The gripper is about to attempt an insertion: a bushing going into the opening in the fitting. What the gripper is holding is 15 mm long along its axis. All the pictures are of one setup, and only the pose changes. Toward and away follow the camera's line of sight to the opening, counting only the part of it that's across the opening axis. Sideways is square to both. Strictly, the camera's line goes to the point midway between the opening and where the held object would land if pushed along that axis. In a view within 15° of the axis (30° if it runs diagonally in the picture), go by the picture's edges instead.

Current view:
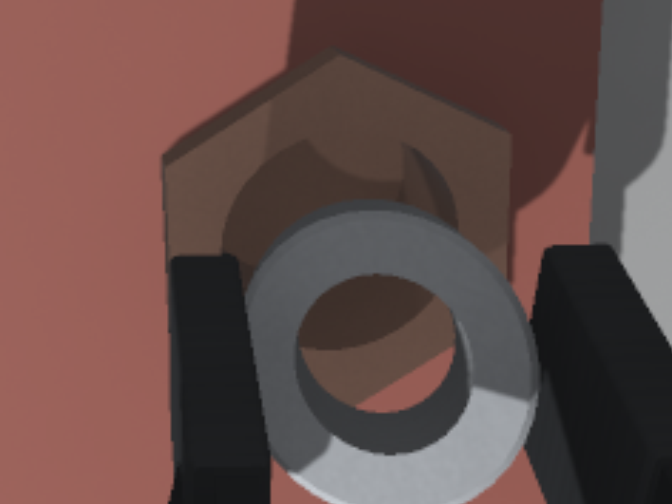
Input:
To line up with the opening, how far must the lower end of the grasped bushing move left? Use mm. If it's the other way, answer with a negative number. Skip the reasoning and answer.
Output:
-1.8
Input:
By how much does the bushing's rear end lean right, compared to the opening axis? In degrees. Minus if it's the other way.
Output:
-3
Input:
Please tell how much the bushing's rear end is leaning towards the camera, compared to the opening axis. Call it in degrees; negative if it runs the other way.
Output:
28
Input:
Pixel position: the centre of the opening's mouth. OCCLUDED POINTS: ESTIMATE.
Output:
[340, 243]
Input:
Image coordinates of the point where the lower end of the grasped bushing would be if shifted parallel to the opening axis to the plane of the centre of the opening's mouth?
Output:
[340, 272]

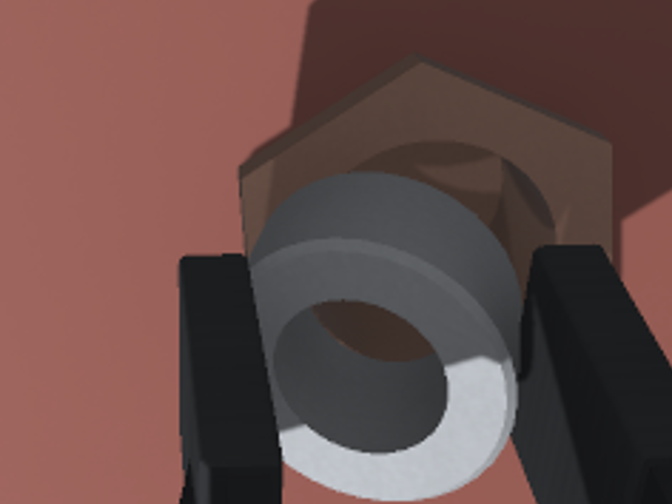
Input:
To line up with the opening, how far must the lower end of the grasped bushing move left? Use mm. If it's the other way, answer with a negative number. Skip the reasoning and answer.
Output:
-6.2
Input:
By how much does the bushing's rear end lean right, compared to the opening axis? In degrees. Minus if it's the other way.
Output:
-20
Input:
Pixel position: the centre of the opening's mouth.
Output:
[429, 257]
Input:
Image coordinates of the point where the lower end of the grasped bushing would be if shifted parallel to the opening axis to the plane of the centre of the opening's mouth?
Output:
[368, 263]

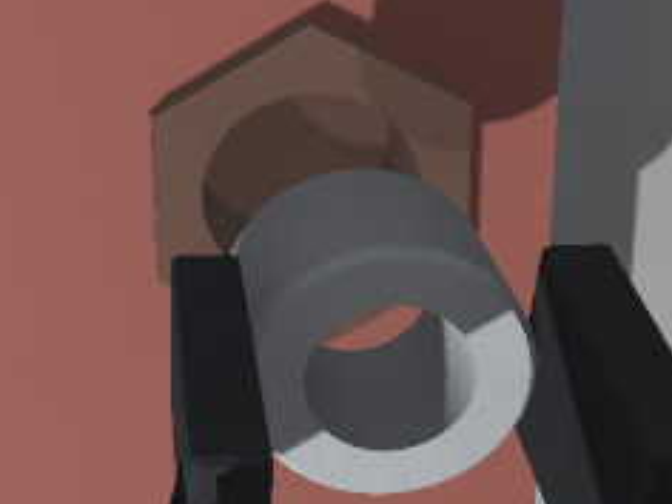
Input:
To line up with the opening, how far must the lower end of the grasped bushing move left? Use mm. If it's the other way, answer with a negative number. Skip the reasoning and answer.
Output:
1.0
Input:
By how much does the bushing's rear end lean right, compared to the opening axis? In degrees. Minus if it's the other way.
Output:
0
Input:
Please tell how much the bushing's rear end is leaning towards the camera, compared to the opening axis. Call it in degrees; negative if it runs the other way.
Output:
-2
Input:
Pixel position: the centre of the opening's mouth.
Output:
[311, 195]
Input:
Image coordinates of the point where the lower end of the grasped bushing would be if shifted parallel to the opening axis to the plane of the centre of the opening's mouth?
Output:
[313, 178]

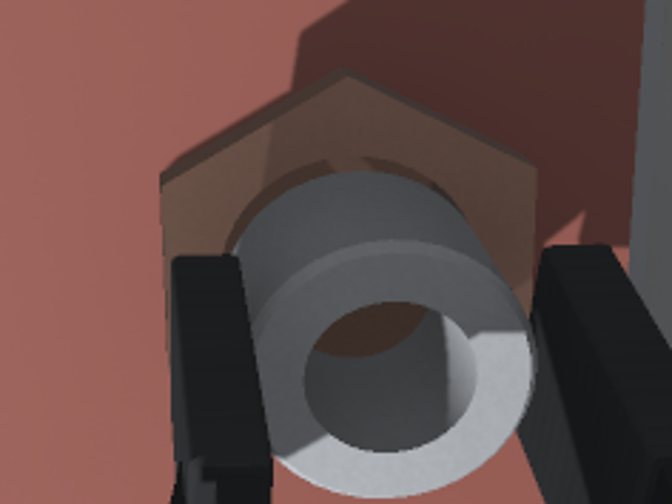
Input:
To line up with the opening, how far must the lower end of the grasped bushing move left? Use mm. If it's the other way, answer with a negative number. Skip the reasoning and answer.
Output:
0.0
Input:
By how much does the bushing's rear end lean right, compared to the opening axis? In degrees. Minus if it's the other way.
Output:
0
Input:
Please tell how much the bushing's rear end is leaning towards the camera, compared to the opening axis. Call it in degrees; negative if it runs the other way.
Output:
0
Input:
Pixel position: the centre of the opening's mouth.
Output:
[348, 274]
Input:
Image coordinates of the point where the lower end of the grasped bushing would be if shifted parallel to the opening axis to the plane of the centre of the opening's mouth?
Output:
[348, 274]

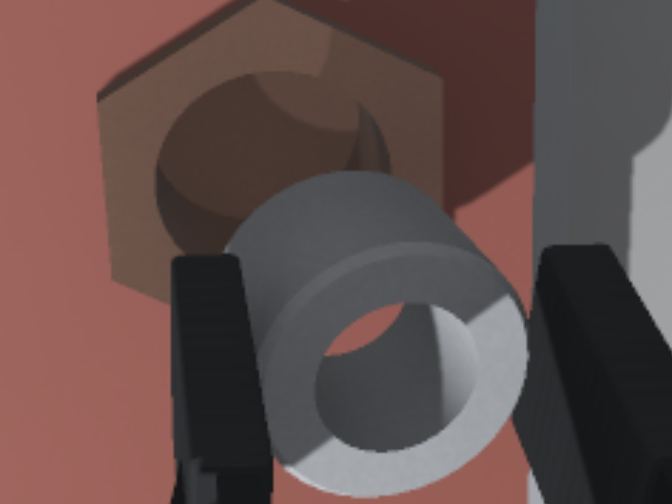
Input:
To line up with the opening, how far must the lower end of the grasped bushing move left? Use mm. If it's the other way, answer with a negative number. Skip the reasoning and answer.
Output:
2.8
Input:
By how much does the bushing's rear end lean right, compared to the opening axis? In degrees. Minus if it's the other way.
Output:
9
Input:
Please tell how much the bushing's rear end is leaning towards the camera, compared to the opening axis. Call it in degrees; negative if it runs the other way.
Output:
-5
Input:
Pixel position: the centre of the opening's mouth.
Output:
[272, 182]
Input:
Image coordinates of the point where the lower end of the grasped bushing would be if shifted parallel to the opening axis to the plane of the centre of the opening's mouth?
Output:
[311, 220]

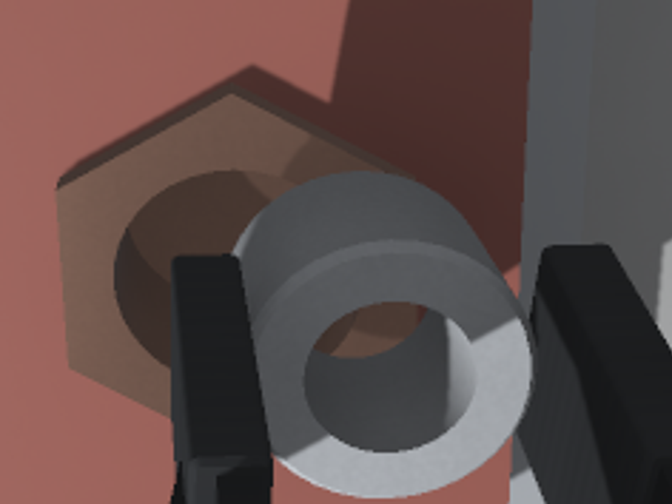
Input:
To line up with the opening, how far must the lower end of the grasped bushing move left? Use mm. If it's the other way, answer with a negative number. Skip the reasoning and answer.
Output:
12.4
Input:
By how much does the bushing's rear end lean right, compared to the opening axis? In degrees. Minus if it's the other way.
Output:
5
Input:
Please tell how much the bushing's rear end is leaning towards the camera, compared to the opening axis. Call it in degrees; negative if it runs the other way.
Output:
1
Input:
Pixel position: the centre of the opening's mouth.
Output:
[236, 282]
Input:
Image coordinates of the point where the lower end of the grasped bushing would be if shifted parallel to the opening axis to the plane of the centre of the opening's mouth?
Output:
[348, 261]

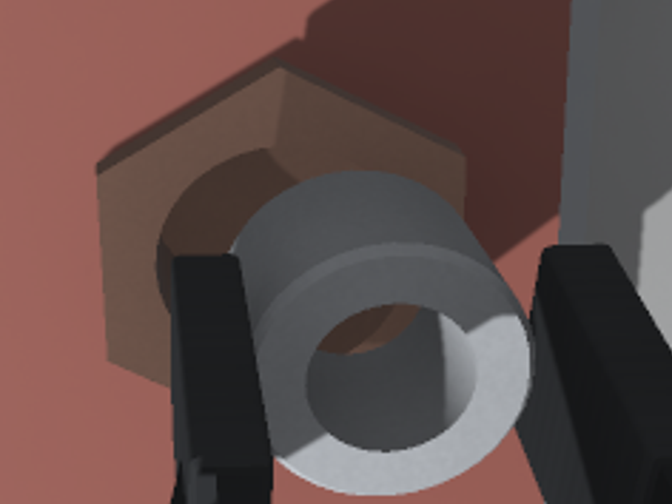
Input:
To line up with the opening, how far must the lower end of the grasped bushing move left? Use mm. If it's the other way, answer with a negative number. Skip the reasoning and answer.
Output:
5.9
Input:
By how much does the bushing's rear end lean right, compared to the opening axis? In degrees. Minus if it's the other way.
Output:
1
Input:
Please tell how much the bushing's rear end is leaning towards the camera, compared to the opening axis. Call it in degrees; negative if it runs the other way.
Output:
-1
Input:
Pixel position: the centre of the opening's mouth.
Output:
[281, 262]
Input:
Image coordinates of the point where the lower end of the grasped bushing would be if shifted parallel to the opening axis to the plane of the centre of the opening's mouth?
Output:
[339, 262]

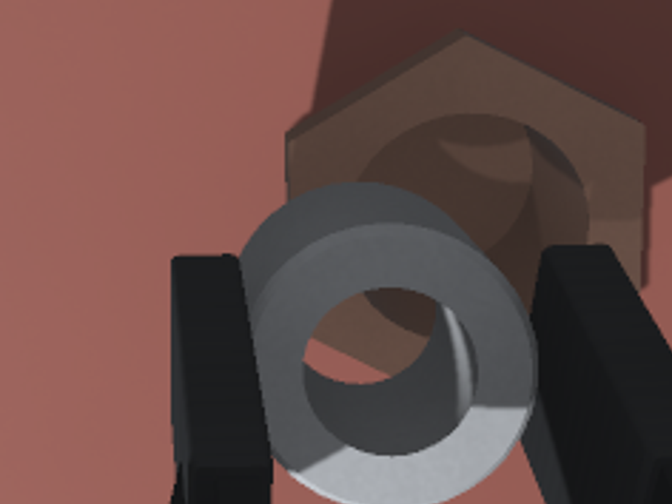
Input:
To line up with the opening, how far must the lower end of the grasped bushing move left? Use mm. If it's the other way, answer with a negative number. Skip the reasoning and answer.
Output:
-14.3
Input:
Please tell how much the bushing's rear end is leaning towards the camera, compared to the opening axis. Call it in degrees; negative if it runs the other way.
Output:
7
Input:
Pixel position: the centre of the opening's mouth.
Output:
[465, 229]
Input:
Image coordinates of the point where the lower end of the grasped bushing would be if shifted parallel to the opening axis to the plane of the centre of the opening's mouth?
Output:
[338, 263]
